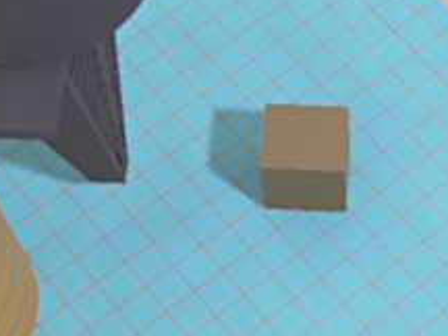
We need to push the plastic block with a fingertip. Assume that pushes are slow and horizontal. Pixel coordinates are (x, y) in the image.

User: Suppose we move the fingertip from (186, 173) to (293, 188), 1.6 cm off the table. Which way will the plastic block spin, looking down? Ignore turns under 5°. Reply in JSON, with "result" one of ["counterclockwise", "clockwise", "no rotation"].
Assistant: {"result": "counterclockwise"}
